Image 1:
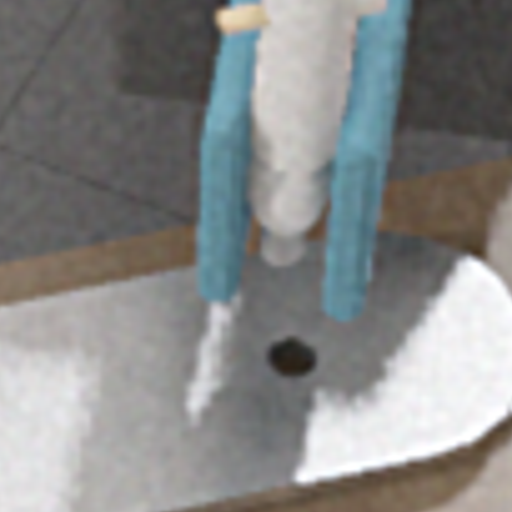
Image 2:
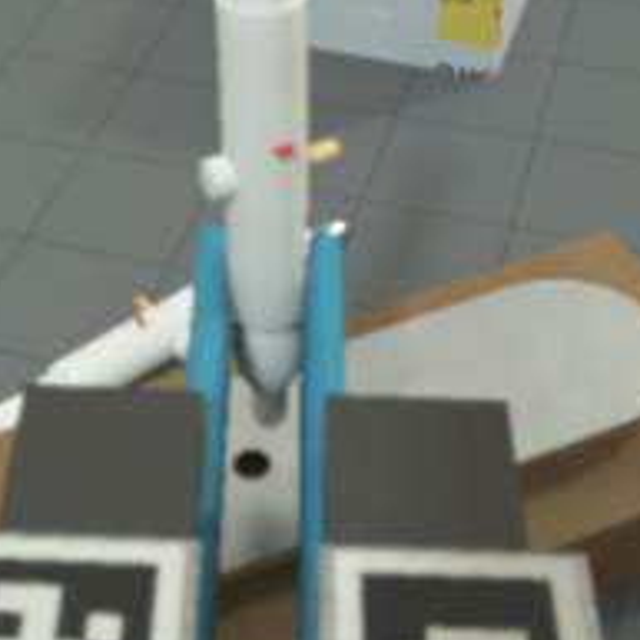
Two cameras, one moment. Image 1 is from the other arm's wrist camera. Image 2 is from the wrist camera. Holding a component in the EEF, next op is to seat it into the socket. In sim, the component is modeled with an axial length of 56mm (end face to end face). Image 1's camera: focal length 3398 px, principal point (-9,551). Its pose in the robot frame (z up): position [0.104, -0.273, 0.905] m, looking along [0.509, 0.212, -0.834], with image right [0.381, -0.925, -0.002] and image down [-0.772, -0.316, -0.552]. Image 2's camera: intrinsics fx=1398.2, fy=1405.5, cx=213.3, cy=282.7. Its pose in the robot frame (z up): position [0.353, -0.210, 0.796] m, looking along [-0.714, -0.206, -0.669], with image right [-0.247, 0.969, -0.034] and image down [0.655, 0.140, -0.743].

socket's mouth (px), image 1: (292,357)
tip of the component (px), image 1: (280,253)
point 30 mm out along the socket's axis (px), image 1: (322,109)
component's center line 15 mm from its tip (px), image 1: (295,132)
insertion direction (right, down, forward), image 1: [0.00, 0.55, 0.83]
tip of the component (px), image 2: (270,418)
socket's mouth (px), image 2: (251,464)
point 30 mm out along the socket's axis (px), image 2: (246,235)
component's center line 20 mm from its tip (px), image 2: (266,255)
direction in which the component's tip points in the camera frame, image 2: [0.04, 0.76, 0.65]
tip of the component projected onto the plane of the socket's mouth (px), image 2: (270,484)
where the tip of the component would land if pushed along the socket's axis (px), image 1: (272,328)
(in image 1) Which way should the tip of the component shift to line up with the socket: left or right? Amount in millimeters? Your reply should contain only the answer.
2 mm right
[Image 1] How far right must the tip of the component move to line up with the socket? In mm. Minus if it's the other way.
2
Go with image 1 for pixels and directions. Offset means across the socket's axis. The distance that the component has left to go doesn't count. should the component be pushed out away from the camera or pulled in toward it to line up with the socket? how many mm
pulled in toward the camera, 3 mm
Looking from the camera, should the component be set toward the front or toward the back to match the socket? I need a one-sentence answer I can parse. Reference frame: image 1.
It should be set toward the front.
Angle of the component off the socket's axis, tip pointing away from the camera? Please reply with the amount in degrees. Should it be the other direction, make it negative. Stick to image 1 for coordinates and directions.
1
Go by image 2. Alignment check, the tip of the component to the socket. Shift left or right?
left
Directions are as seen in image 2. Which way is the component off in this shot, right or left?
It's off to the right.
